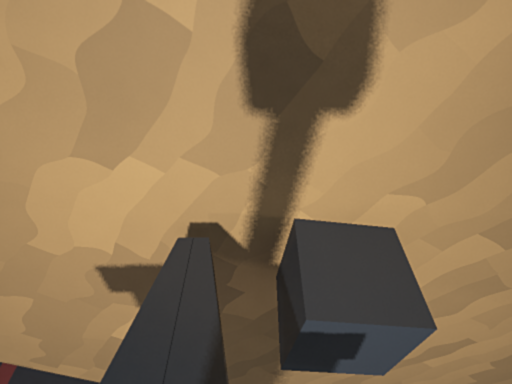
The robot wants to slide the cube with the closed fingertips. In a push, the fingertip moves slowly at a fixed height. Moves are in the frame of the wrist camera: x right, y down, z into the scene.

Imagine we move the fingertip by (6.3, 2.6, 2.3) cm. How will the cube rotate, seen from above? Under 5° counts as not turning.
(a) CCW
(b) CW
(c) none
a

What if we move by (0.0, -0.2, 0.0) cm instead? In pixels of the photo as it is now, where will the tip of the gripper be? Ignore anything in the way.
(196, 245)
